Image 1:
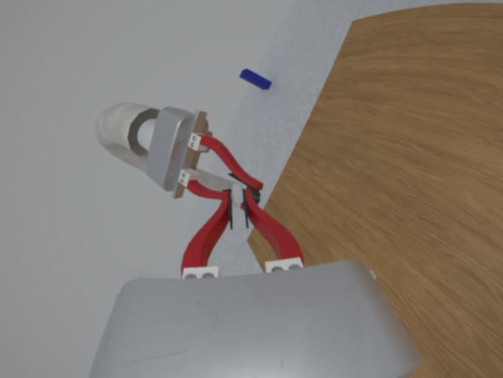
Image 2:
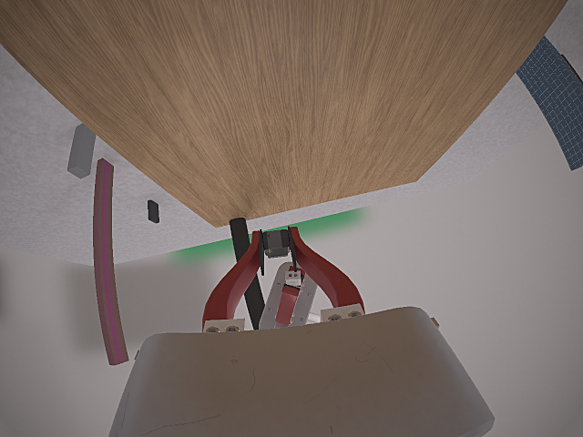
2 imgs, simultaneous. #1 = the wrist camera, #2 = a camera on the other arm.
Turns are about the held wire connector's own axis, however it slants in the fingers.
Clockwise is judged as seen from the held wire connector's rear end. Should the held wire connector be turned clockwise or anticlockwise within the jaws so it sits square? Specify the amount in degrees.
Anticlockwise, 19.2 degrees
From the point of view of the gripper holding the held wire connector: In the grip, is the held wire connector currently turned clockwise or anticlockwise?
Clockwise
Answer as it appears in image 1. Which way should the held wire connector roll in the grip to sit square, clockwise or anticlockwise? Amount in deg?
Anticlockwise, 19.2 degrees
